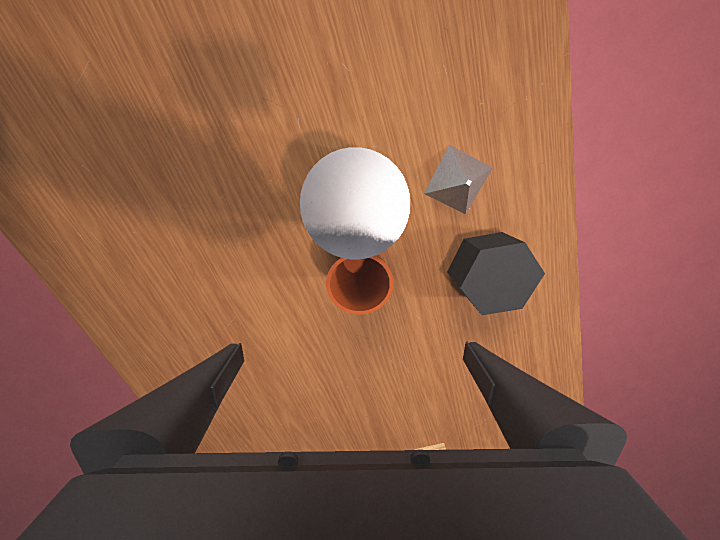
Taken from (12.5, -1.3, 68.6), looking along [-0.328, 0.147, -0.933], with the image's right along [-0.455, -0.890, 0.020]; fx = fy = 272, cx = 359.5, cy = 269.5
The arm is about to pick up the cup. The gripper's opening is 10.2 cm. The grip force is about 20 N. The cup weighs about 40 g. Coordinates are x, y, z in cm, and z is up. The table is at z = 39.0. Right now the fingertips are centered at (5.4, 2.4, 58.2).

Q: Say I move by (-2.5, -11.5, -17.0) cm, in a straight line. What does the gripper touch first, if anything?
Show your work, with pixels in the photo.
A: Path of the gripper's tip: (354, 351) to (466, 218)
Height above the table: 19.2 cm to 2.2 cm
After 10.0 cm, a finger hits the can at (359, 255).
Answer: The can
